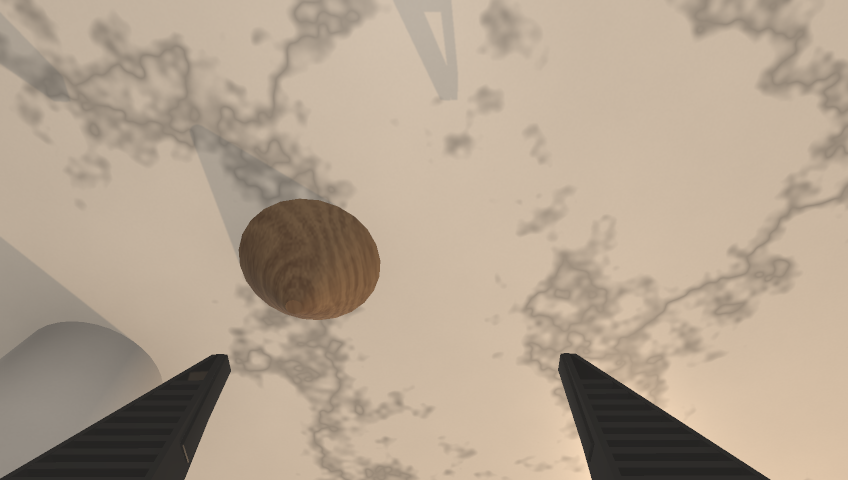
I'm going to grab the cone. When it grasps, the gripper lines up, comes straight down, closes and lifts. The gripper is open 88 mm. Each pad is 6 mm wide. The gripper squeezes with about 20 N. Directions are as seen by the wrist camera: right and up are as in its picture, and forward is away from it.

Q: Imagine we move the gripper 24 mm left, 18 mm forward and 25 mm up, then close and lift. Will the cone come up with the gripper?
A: No.

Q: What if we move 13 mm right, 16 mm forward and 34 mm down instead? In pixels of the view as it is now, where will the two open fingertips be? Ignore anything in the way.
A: (291, 465) and (587, 464)

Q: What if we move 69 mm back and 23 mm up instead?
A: (46, 309) and (686, 308)
